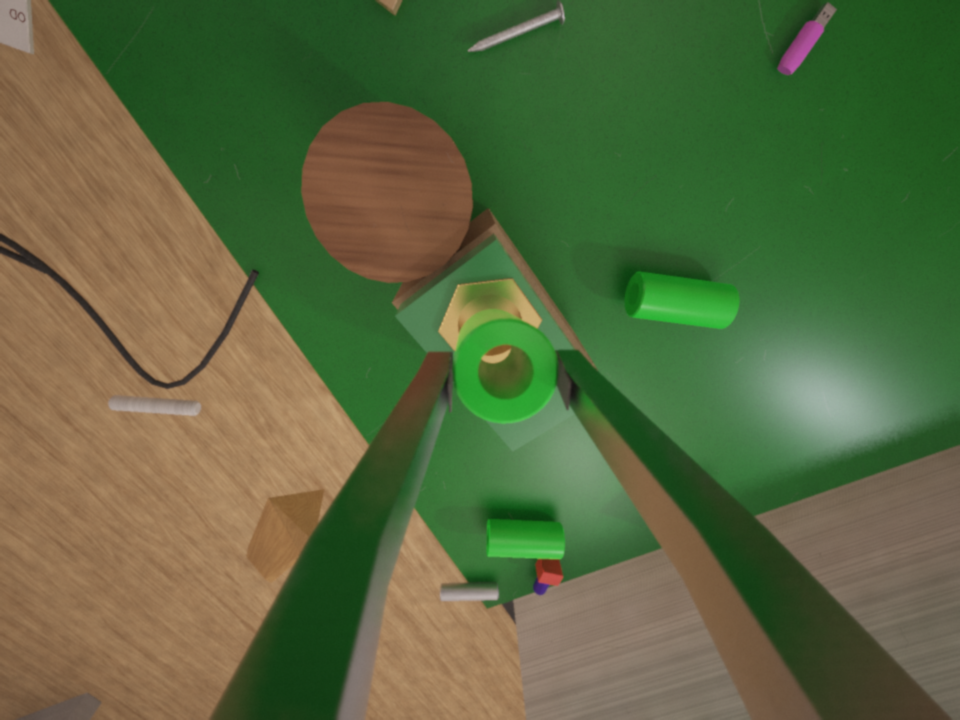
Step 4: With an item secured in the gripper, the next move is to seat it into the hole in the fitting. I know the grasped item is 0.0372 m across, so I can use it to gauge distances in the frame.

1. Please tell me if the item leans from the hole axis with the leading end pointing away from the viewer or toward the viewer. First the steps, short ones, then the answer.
Leading end at (492, 344)
50 mm back along its center line: (499, 359)
If it were straight, that would be at (499, 390)
The difference has a component of 28.6 px toward the viewer
At about 2.15 px/mm, that's 28.6 / 2.15 = 13.3 mm
Its back end leans asin(13.3 / 50) = 15° that way, so its leading end points away from the viewer
Final answer: Away

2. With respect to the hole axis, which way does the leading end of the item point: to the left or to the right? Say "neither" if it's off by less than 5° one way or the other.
neither

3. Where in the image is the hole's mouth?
(490, 326)

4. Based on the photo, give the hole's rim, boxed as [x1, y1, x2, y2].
[457, 294, 522, 355]

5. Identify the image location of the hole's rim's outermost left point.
(458, 330)

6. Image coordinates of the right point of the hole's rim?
(522, 321)

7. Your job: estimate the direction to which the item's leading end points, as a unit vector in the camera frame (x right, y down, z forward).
[-0.03, -0.16, 0.99]

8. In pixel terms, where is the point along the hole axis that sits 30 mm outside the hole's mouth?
(492, 345)

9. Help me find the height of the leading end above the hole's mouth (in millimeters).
31.1

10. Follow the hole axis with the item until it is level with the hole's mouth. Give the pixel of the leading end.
(490, 324)
